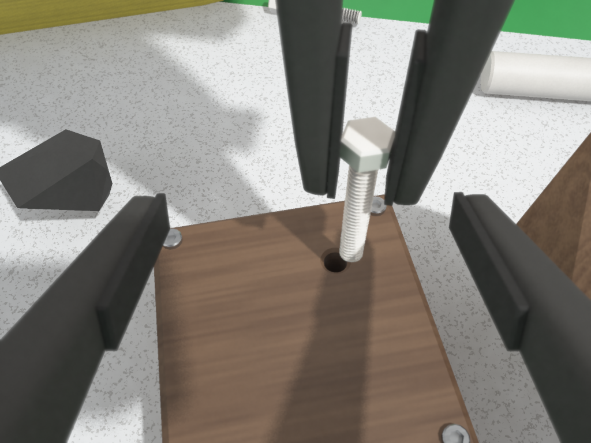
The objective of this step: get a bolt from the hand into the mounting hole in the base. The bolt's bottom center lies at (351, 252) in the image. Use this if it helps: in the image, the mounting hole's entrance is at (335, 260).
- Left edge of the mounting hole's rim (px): (323, 259)
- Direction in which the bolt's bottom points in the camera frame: [0.01, 0.57, 0.82]
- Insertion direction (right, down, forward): [0.01, 0.57, 0.82]
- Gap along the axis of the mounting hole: 8.5 mm
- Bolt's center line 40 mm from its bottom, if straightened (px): (367, 140)
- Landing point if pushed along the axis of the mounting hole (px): (348, 269)
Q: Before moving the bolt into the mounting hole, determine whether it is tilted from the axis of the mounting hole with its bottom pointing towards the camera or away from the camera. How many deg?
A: 0 degrees
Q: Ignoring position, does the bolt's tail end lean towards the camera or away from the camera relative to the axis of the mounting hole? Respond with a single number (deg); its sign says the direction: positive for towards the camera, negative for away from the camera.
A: 0
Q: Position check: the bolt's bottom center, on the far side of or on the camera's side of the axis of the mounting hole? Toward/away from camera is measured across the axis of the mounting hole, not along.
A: Camera's side
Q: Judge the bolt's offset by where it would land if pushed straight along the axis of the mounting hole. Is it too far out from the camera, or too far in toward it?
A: Too far in toward the camera, 2.2 mm.
